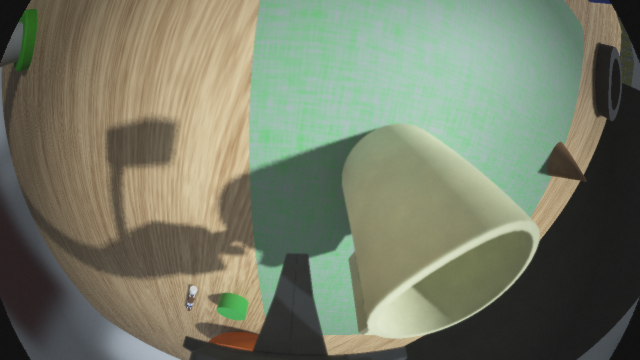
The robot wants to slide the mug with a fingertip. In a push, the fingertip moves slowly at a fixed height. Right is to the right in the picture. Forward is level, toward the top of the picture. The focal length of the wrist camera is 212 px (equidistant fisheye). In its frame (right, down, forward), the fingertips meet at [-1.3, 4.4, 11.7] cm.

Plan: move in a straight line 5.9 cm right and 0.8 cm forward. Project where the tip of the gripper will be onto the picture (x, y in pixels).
[399, 243]

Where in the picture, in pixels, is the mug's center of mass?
[411, 222]

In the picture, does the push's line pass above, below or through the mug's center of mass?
Below it

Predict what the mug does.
It slides, and turns counterclockwise by about 30° (seen from above).
